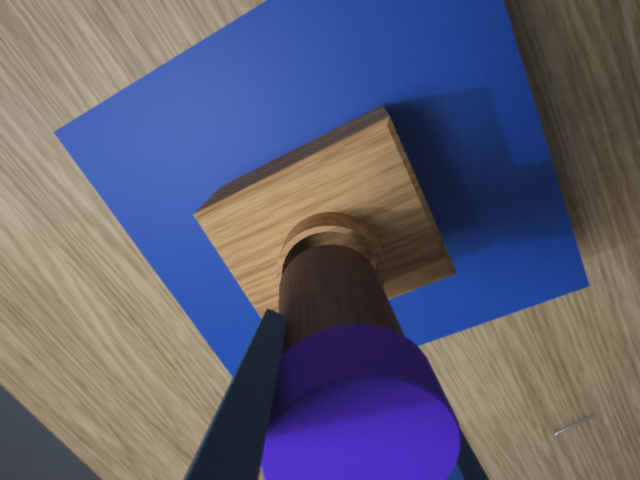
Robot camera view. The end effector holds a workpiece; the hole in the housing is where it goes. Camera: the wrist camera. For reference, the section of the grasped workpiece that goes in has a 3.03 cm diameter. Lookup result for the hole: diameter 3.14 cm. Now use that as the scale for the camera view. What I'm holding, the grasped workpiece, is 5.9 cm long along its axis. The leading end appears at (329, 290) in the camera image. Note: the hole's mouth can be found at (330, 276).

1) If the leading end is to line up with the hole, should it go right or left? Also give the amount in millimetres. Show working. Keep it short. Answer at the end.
Leading end at (329, 290), hole at (330, 276)
Gap along the axis ≈ 9.2 mm
Pushed straight in, it lands at (330, 275)
Its miss has a component of 0.3 px right
Scale that way ≈ 3.1 px/mm
Offset = 0.3 / 3.1 = 0.1 mm
=> 0.1 mm left

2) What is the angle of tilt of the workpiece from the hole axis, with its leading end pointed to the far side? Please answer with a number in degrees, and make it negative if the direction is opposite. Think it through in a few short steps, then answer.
If it were straight, the workpiece would be seen about 31° from end-on
It's seen about 29° from end-on
Its tail end leans 31 - 29 = 2° to the near side, so its leading end points to the far side
=> 2

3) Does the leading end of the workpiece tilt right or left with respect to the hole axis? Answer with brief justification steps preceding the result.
Leading end at (329, 290)
50 mm back along its center line: (354, 417)
If it were straight, that would be at (316, 424)
The difference has a component of 37.1 px right
At about 5.22 px/mm, that's 37.1 / 5.22 = 7.1 mm
Its tail end leans asin(7.1 / 50) = 8° that way, so its leading end points left
=> left

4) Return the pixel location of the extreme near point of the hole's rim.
(334, 231)

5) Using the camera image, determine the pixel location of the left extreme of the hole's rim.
(282, 271)

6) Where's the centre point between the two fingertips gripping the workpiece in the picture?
(349, 355)

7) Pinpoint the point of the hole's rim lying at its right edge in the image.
(378, 280)

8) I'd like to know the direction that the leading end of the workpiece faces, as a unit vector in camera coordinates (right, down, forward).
[-0.08, -0.37, 0.92]

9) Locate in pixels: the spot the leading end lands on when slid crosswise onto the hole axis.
(328, 291)
